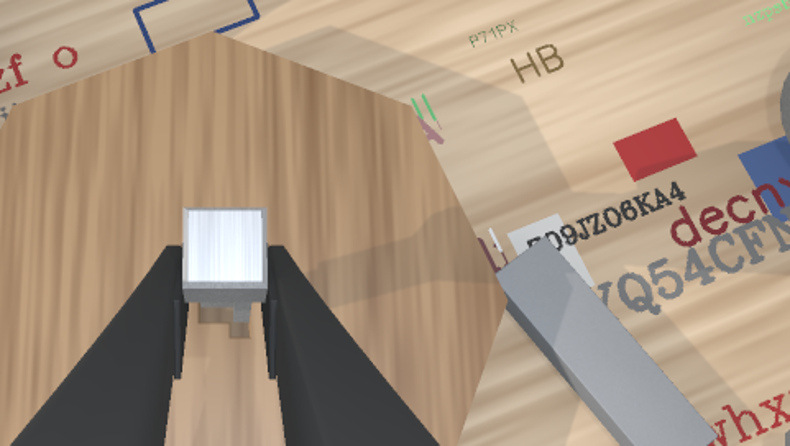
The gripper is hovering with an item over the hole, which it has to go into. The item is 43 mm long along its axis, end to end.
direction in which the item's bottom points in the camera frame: [0.00, 0.23, 0.97]
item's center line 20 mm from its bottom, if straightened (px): (225, 277)

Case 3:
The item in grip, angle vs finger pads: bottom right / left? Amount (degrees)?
0 deg

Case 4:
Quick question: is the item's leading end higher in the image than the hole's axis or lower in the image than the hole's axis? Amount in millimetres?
higher, 1 mm
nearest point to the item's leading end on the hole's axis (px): (224, 302)

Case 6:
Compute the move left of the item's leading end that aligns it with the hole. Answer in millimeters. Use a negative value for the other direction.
0
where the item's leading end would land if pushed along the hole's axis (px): (225, 308)

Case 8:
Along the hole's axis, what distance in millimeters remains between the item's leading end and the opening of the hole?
Hard to tell from nearly end-on: probably 0 to 18 mm. A side view would help.
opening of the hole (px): (224, 312)
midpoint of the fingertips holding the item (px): (225, 276)
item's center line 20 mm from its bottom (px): (225, 277)
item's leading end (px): (225, 298)
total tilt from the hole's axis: 0 deg
